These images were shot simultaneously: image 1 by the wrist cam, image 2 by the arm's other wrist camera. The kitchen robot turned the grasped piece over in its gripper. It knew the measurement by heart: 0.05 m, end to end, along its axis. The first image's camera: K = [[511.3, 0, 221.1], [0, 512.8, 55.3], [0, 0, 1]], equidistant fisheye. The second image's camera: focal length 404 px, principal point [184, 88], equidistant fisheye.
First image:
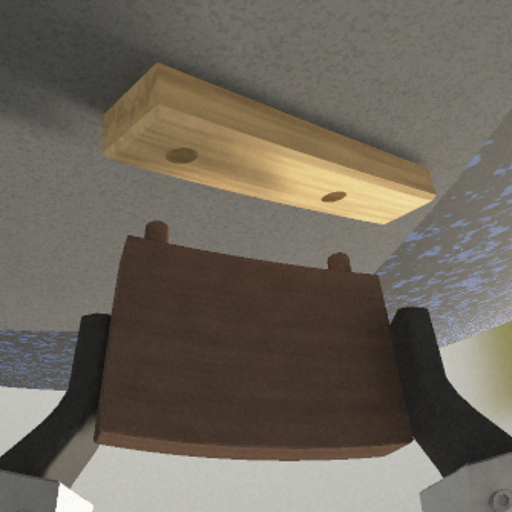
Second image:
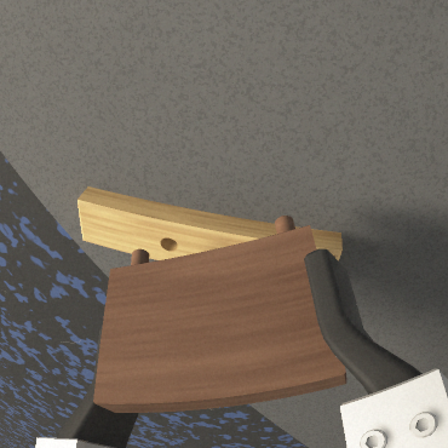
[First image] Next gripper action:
Tilt the grasped piece's back end 3 degrees right and 19 degrees to the far side, pivoting on its leading end. Turn it 21 degrees clockwise, as seen from its back end. Shift the grasped piece 5.6 mm right and 15.7 mm to the near side. Then slide it straight in.

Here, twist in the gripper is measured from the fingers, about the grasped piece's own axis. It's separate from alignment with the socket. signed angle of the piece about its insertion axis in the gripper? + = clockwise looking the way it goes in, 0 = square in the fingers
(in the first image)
+17°

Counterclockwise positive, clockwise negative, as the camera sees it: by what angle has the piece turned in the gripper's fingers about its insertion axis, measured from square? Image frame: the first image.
-17°

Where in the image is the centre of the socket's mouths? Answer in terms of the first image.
[267, 180]

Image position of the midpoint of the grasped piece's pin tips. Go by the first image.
[252, 244]

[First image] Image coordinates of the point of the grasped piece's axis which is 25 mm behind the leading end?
[256, 339]

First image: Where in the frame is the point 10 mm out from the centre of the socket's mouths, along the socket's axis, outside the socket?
[274, 223]

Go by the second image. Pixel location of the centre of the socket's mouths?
[233, 257]

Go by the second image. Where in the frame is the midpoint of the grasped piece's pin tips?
[209, 238]

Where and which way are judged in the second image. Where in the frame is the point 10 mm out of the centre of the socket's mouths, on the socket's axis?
[228, 278]

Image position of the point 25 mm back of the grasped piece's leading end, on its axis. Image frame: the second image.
[213, 312]

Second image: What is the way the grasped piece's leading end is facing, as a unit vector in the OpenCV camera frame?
[0.00, -0.53, 0.85]

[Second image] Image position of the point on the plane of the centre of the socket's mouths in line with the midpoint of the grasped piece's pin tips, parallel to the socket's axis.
[215, 220]

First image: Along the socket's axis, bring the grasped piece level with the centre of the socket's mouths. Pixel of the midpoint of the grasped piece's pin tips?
[247, 210]

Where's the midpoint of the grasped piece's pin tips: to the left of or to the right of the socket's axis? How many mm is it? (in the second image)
9.0 mm left

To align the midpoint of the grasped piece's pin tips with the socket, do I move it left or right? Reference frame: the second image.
right
